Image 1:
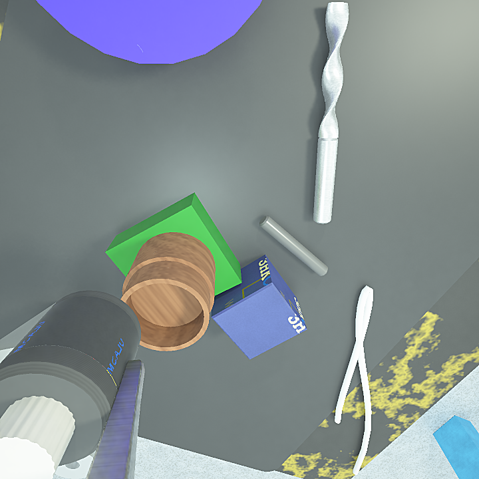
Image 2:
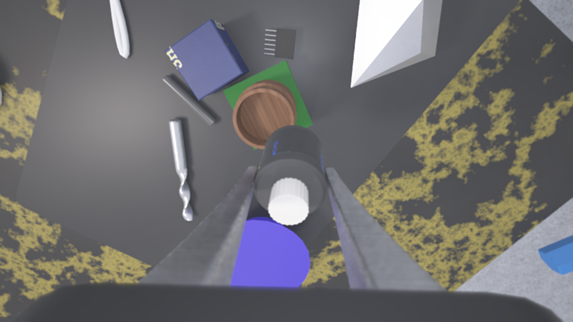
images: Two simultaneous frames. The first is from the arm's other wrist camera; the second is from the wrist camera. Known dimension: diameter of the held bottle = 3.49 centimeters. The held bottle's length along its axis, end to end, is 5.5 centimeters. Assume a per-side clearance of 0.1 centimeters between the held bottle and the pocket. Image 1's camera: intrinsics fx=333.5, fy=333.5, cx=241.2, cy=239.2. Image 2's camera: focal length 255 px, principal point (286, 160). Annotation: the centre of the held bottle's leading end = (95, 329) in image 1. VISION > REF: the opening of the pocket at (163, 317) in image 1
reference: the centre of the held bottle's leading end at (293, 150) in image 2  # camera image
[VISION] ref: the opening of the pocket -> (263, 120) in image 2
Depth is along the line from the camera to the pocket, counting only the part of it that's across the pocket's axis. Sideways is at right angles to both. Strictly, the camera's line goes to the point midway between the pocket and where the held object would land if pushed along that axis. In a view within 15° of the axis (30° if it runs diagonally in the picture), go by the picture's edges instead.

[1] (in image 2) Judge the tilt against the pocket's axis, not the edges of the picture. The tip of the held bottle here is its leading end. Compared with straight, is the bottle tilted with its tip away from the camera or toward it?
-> It's tilted with its tip toward the camera.
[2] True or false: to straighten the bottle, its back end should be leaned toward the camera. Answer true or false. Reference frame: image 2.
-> true
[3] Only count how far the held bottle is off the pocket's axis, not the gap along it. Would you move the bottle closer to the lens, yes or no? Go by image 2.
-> Yes
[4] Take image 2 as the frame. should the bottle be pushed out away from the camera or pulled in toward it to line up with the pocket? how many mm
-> pulled in toward the camera, 9.6 mm
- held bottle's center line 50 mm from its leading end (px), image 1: (27, 445)
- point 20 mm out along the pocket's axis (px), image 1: (156, 348)
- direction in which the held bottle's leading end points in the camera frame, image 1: [-0.08, -0.31, 0.95]
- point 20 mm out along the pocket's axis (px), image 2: (259, 127)
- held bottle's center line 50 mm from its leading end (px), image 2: (289, 202)
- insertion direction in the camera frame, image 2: [0.02, -0.38, 0.92]
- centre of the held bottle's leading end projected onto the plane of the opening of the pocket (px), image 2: (293, 139)
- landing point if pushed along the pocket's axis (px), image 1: (112, 296)
